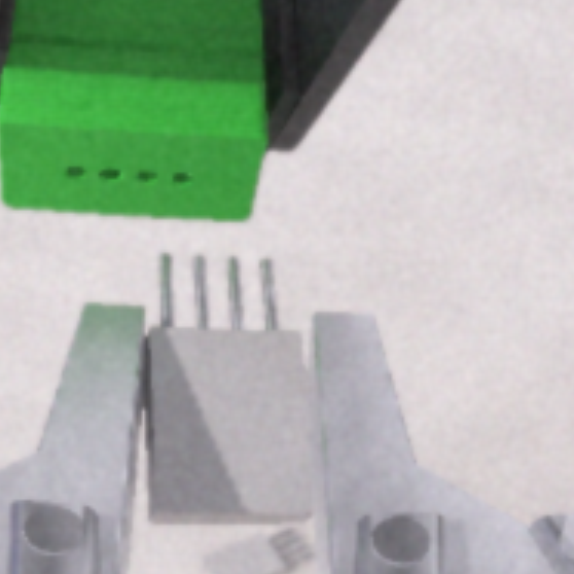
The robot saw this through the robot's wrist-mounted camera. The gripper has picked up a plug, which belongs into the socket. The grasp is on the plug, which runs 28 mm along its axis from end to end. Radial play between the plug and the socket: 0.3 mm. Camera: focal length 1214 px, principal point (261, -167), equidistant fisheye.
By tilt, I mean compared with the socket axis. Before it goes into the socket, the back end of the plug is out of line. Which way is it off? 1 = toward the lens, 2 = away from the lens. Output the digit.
2
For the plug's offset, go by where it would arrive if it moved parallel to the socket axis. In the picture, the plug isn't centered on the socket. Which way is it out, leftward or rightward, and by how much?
Rightward, 9 mm
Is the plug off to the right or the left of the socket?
It's off to the right.
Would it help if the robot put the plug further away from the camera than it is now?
No
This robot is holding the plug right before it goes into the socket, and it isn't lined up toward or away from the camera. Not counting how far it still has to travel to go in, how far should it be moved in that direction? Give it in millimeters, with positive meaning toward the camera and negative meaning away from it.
+9 mm
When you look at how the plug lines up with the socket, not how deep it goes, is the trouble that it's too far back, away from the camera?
Yes
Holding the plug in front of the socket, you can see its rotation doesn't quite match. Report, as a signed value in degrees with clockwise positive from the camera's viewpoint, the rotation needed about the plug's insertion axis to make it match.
-7 degrees
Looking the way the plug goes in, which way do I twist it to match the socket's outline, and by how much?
Counterclockwise, 7°
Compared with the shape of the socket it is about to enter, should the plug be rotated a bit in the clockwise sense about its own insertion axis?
No
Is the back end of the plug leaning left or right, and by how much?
Right, 3°
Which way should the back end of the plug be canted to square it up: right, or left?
It should be canted left.
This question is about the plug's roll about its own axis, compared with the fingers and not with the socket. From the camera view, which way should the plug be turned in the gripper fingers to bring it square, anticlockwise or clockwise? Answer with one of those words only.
anticlockwise
